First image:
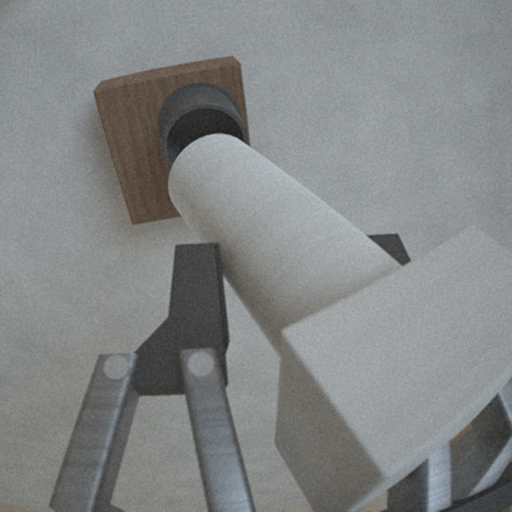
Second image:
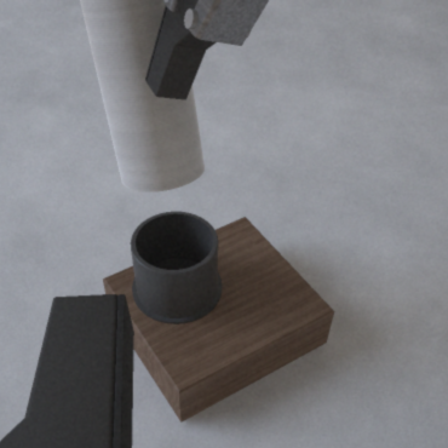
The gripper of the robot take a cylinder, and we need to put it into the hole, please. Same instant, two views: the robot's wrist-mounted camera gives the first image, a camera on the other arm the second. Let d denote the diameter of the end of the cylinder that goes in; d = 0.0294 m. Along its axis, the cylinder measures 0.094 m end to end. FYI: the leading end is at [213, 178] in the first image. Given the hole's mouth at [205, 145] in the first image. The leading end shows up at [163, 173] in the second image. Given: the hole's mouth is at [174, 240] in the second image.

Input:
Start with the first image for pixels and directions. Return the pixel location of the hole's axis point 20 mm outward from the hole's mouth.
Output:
[210, 166]

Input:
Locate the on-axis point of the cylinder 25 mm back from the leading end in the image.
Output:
[252, 218]

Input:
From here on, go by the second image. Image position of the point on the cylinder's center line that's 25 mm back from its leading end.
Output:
[149, 102]

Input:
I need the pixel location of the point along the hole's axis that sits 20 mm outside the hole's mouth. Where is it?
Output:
[172, 203]

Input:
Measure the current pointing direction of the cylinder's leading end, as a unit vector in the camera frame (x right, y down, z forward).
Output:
[0.13, 0.82, 0.55]

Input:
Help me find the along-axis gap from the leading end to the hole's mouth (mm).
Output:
35 mm

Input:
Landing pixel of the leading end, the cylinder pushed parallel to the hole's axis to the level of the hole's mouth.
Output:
[168, 243]

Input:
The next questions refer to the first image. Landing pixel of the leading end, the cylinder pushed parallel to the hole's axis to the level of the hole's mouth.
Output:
[203, 138]

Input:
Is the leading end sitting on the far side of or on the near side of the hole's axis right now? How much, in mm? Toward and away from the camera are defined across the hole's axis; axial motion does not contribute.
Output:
Near side, 3 mm

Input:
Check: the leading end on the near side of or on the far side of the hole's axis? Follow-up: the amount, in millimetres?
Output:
Near side, 3 mm

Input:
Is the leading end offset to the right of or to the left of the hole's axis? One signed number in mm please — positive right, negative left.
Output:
0

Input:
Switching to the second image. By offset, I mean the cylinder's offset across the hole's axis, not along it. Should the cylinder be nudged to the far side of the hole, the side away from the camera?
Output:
Yes
